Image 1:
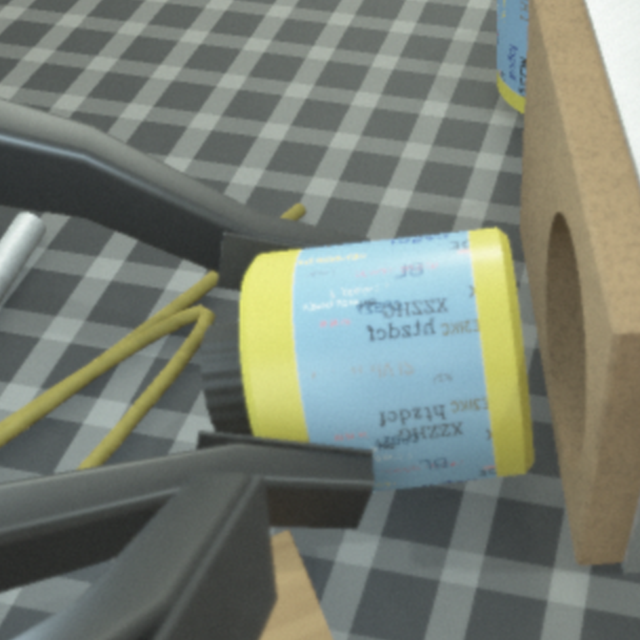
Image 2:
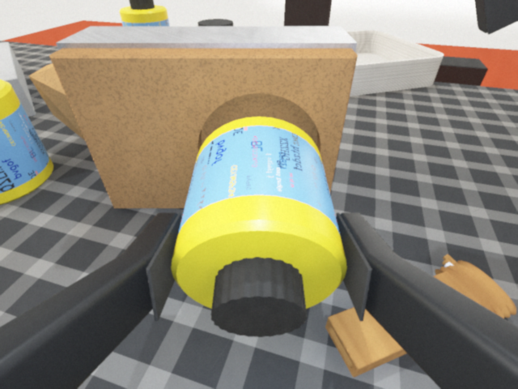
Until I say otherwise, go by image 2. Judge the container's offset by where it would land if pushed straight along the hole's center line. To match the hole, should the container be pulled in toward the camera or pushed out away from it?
Pulled in
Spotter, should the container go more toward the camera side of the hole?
Yes
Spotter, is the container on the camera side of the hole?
No
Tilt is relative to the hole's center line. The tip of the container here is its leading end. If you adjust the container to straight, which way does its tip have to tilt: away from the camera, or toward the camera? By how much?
Away from the camera, 4.4 degrees
